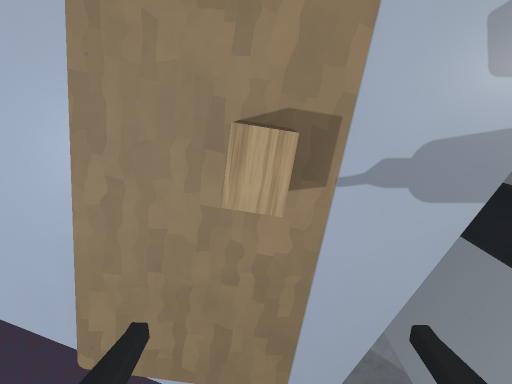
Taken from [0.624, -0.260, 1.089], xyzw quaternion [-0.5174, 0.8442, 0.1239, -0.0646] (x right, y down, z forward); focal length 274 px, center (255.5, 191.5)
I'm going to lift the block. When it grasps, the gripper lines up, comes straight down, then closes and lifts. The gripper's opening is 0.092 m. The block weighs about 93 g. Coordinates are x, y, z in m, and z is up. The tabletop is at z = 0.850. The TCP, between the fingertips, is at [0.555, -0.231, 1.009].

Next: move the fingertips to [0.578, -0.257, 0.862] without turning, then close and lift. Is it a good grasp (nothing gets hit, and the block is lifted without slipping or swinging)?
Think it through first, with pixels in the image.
Open fingertips: [228, 165] and [338, 165]
Their height above the table: 0.012 m
Way in: clear.
The fingers overlap it by 0.051 m from their tips.
Width at the pads: 0.042 m
Once gripped, the pads press on it head-on.
Weight: about 93 g
Center of mass: [258, 163], 0.005 m horizontally from the middle of where it's gripped
The pads can hold that.
Answer: Yes

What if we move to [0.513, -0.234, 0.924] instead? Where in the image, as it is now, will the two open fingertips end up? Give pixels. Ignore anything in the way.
[233, 278] and [367, 279]

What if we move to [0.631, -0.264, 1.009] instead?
[96, 79] and [436, 77]

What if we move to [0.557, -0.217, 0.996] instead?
[130, 313] and [356, 315]

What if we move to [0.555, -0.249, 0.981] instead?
[206, 267] and [413, 269]

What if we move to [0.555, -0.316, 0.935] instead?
[322, 178] and [484, 178]
